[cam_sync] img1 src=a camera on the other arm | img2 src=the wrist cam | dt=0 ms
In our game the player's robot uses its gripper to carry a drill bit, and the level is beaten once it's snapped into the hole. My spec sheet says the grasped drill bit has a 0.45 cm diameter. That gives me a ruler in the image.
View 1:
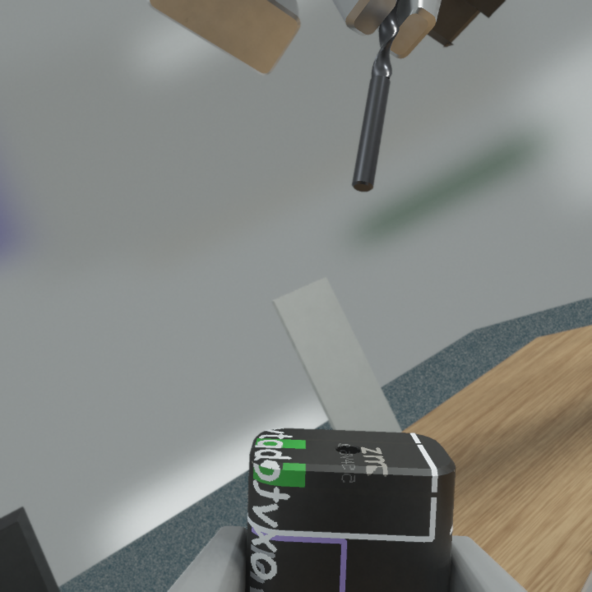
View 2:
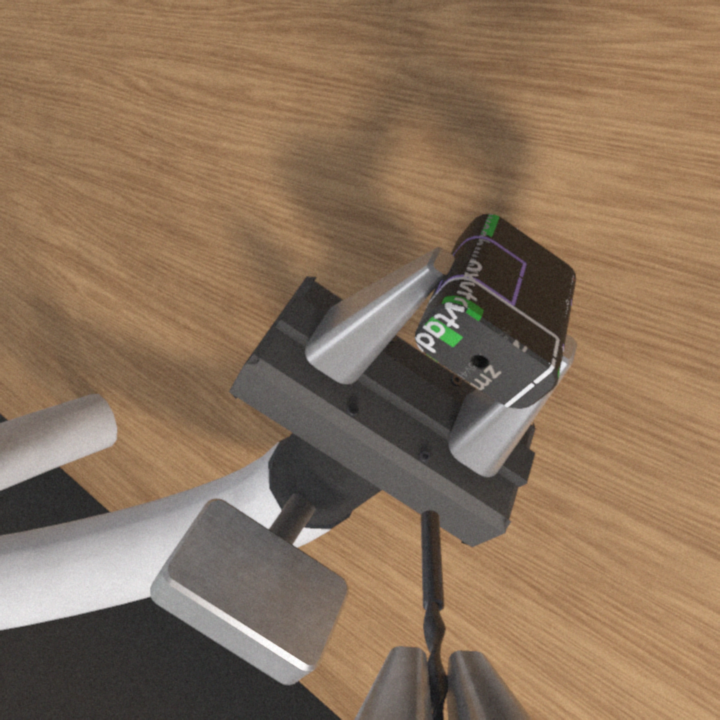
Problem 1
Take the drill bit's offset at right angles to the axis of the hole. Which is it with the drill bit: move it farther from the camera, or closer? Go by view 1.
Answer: Move it farther from the camera, 2 mm.
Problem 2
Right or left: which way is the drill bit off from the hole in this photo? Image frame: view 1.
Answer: It's off to the right.
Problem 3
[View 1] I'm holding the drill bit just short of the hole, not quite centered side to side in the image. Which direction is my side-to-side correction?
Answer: Leftward.
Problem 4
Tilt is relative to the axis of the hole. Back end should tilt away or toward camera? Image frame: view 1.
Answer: toward
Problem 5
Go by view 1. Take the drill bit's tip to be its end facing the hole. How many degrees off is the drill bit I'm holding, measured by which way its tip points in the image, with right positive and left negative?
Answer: -7°
